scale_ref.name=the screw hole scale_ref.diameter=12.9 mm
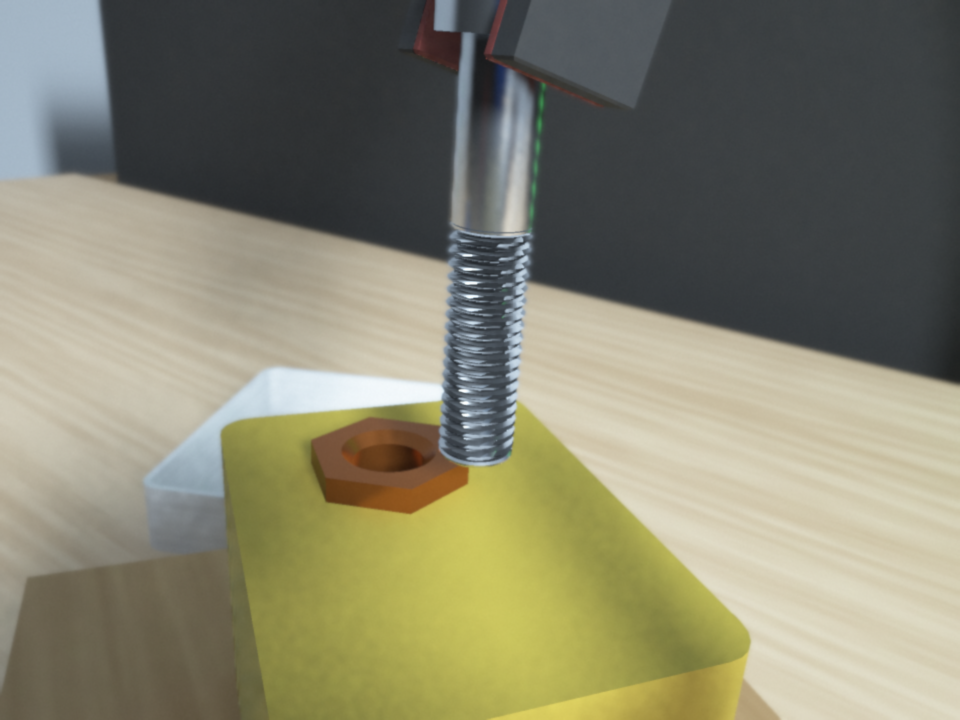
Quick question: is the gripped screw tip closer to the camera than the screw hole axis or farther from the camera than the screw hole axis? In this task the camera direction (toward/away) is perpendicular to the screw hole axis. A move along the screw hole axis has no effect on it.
Closer

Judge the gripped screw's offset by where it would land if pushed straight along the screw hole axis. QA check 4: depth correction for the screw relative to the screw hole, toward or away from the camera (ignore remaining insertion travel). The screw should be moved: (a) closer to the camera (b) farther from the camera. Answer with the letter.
b

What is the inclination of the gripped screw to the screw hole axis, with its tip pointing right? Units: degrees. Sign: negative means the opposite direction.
-1

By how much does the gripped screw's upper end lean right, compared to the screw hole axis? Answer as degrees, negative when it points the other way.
+1

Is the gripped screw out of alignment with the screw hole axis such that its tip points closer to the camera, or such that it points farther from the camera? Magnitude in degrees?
Farther, 1°

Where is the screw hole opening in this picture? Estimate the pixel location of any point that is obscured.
(389, 449)

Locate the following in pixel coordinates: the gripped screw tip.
(475, 451)

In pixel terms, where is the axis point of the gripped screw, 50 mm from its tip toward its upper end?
(499, 121)

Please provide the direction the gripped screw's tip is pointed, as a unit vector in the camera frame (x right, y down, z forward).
[-0.07, 0.92, 0.38]

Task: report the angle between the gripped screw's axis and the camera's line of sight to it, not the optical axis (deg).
62°

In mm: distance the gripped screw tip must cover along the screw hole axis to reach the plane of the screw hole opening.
9 mm

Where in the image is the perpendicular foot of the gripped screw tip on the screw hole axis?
(389, 405)

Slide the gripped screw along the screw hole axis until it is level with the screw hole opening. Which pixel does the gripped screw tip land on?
(472, 498)
